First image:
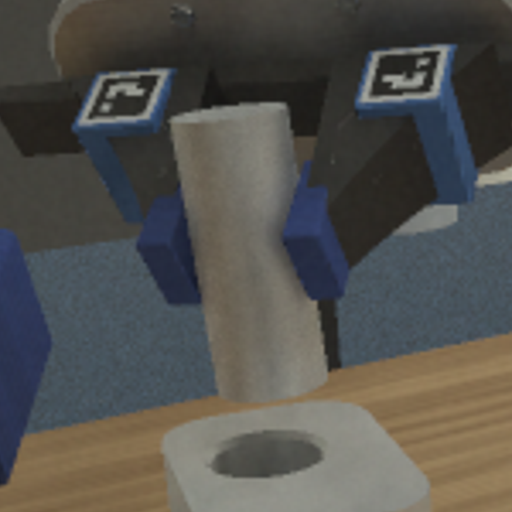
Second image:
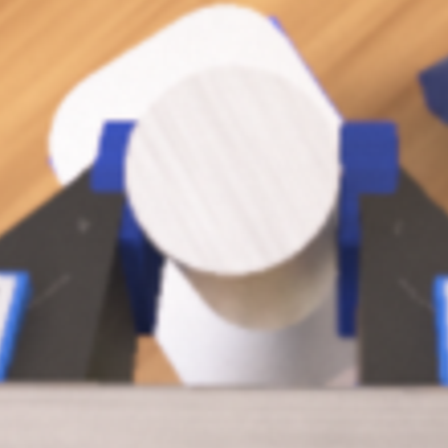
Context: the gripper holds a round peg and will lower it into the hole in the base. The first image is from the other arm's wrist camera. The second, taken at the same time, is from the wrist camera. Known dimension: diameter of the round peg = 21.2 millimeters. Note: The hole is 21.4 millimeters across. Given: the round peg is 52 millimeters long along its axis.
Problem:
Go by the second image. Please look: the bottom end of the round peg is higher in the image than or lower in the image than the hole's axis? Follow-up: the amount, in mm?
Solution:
lower, 6.8 mm
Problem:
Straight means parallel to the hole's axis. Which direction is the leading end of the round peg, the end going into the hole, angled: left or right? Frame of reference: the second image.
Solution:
left
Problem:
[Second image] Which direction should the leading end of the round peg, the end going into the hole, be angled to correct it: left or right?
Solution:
right
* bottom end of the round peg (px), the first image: (273, 384)
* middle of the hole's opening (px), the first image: (266, 453)
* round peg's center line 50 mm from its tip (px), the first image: (230, 124)
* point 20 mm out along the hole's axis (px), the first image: (256, 354)
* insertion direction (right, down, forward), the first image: [0.03, 0.94, 0.34]
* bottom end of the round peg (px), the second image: (262, 257)
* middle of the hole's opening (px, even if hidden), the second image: (272, 226)
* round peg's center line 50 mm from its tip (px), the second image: (234, 172)
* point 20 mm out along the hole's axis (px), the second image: (255, 197)
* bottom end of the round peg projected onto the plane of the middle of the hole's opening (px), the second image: (272, 270)
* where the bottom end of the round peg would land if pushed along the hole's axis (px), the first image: (278, 439)
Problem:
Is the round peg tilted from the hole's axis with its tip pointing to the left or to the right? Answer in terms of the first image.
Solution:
right
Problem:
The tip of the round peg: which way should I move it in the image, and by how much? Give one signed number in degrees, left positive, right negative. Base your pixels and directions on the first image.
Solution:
4°
